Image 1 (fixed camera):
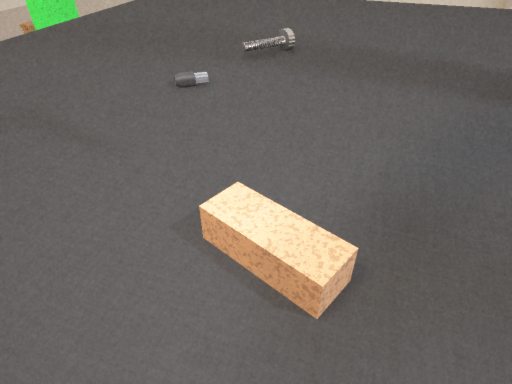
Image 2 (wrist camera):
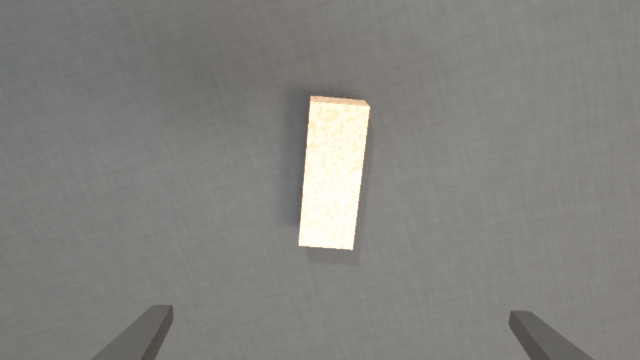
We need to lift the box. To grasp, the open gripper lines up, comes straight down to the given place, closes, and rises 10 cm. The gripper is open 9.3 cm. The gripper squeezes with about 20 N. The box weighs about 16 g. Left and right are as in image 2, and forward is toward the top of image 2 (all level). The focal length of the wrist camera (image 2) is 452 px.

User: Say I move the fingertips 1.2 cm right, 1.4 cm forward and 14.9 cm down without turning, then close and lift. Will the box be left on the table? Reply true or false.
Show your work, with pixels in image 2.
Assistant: Open fingertips: (266, 141) and (426, 145)
Their height above the table: 0.3 cm
Way in: clear.
The fingers overlap it by 2.1 cm from their tips.
Width at the pads: 3.1 cm
Once gripped, the pads press on it about 10° from head-on.
Weight: about 16 g
Center of mass: (331, 172), 1.5 cm horizontally from the middle of where it's gripped
The pads can hold that.
Answer: false
